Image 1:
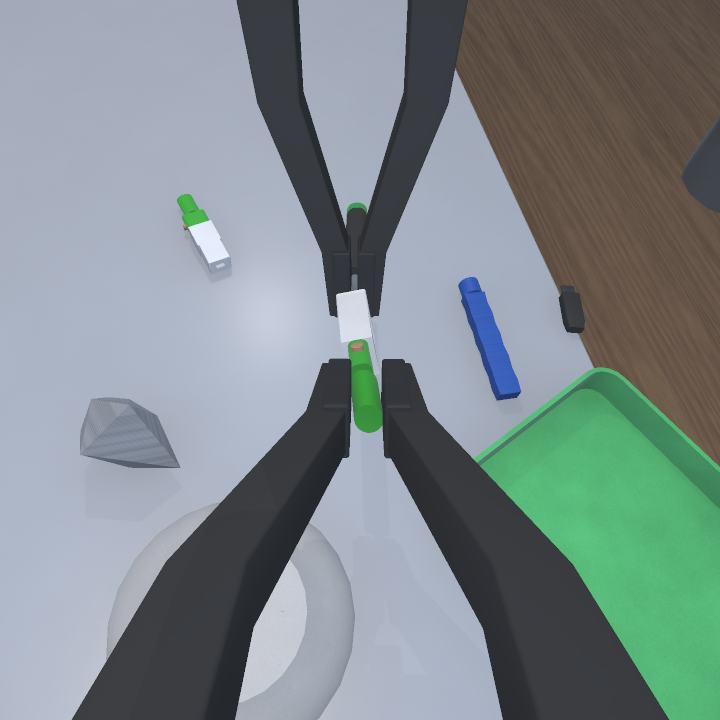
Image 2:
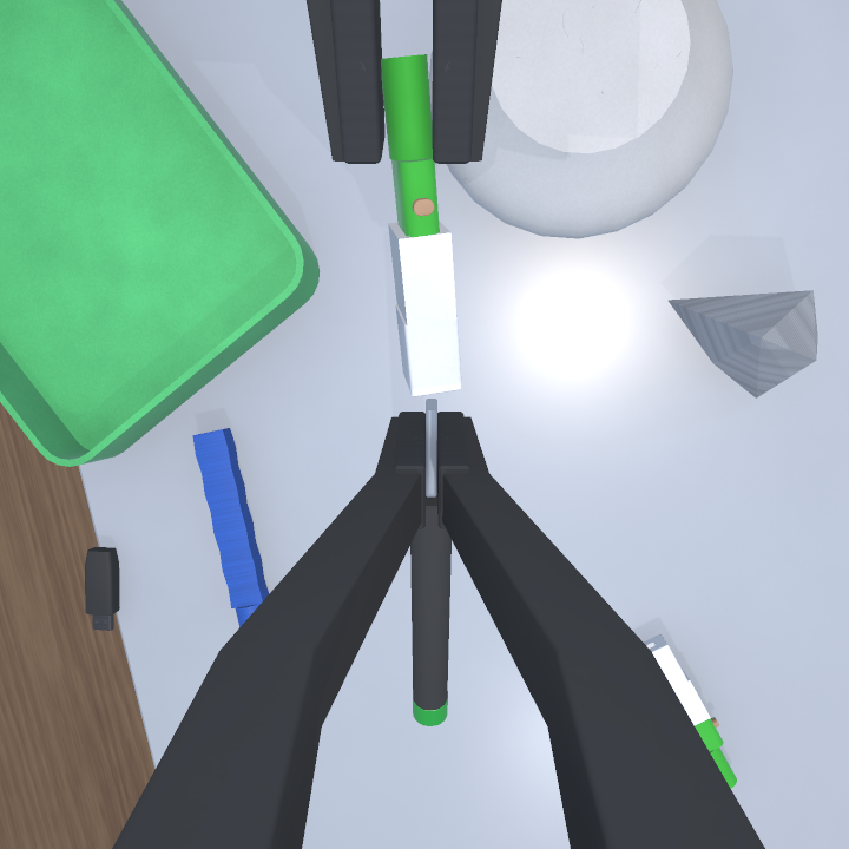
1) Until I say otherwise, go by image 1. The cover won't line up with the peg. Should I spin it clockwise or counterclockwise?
Spin it 10.4° clockwise.
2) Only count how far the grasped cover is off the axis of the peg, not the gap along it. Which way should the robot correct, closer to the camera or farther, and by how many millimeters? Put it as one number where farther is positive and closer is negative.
+4.1 mm
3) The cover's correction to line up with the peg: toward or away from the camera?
Away
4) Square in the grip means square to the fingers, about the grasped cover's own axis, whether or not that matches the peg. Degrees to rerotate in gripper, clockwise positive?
+10.2°
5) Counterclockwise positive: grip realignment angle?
-10.2°
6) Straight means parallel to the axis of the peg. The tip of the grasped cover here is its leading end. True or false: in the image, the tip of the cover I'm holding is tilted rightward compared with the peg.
False
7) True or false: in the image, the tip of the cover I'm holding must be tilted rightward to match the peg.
True
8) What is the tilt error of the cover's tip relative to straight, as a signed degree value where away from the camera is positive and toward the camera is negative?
-3.3°
